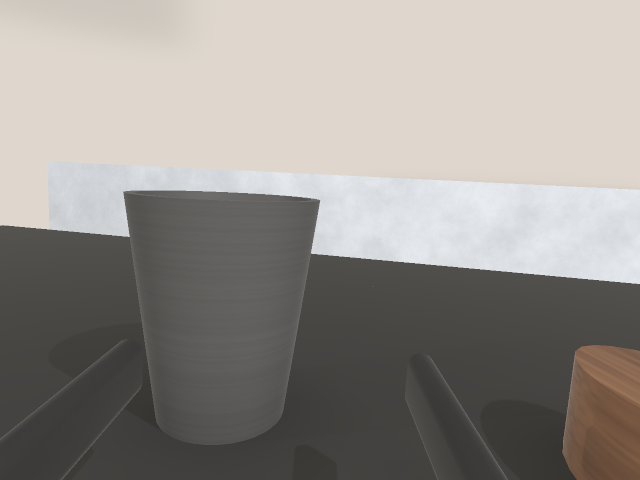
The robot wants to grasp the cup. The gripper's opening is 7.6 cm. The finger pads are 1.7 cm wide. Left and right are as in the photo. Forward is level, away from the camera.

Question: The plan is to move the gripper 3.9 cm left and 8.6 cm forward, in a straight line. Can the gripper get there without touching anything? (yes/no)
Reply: no

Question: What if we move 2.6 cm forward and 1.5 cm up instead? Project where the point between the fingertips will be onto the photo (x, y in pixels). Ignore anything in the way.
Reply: (284, 297)

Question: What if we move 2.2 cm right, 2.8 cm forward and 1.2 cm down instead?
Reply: (342, 371)

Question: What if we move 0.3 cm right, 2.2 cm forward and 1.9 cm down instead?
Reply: (288, 396)

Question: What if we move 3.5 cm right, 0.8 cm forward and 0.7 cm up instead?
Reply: (391, 342)

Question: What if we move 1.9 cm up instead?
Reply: (277, 307)

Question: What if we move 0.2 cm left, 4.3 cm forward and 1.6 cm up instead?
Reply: (283, 281)

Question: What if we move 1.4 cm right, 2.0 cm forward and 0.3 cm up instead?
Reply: (324, 338)
